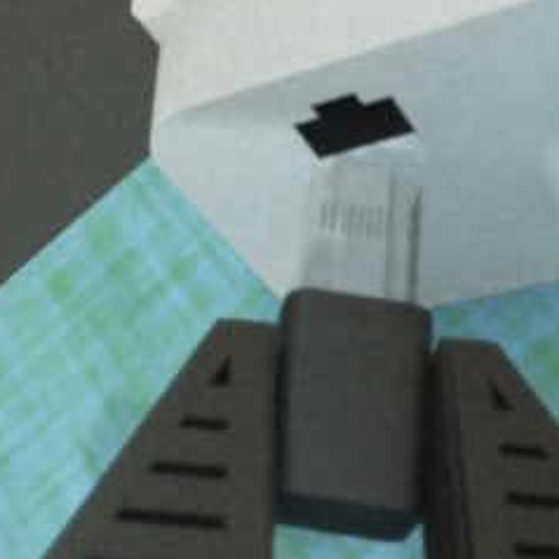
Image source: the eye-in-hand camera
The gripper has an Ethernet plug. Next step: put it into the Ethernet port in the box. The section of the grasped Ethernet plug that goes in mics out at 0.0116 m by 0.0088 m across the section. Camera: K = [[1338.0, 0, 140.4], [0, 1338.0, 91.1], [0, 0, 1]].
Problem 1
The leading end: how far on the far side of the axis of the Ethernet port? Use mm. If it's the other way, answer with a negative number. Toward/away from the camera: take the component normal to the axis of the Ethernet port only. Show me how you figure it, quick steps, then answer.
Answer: Leading end at (362, 187), Ethernet port at (354, 128)
Gap along the axis ≈ 8.3 mm
Pushed straight in, it lands at (361, 127)
Its miss has a component of 1.4 px to the near side
Scale that way ≈ 5.66 px/mm
Offset = 1.4 / 5.66 = 0.2 mm
Answer: -0.2

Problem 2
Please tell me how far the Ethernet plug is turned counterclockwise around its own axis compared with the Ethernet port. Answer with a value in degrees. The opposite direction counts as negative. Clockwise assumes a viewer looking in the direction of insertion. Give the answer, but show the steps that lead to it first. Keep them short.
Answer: Across its leading end, its midline runs from (308, 179) to (416, 195)
Matched to the Ethernet port, that would run from (313, 194) to (413, 179)
So it's rolled about 34° clockwise
Answer: -34

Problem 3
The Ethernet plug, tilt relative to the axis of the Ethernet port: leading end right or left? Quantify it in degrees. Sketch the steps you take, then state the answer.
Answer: Leading end at (362, 187)
30 mm back along its center line: (341, 463)
If it were straight, that would be at (367, 447)
The difference has a component of 26.7 px left
At about 10.74 px/mm, that's 26.7 / 10.74 = 2.5 mm
Its rear end leans asin(2.5 / 30) = 5° that way, so its leading end points right
Answer: right, 5°

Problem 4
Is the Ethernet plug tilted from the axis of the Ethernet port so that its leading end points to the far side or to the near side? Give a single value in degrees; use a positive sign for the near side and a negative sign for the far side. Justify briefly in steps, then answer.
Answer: If it were straight, the Ethernet plug would be seen about 53° from end-on
It's seen about 62° from end-on
Its rear end leans 62 - 53 = 9° to the far side, so its leading end points to the near side
Answer: 9

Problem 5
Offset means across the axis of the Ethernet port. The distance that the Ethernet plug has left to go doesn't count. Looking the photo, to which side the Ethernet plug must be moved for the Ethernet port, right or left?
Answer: Left

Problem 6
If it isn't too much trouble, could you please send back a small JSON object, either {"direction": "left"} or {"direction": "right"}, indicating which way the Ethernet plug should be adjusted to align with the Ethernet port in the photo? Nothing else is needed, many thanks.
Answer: {"direction": "left"}

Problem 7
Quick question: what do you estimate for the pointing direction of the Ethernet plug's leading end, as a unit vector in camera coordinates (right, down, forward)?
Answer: [0.15, -0.85, 0.51]

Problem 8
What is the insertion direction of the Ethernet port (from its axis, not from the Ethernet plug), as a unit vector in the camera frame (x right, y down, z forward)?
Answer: [0.09, -0.76, 0.64]

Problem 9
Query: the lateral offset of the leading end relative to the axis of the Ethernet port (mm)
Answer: 0.8 mm
